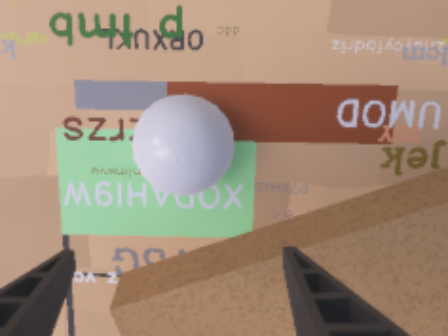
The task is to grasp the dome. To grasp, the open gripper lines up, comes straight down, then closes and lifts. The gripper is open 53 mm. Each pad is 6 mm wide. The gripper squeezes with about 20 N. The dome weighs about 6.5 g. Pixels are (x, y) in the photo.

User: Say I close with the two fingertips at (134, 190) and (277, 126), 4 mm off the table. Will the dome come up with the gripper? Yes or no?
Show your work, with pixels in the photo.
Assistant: Way in: clear.
The fingers overlap it by 13 mm from their tips.
Width at the pads: 31 mm
Once gripped, the pads press on it about 20° from head-on.
Weight: about 6.5 g
Center of mass: (182, 150), 7 mm horizontally from the middle of where it's gripped
The pads can hold that.
Answer: Yes
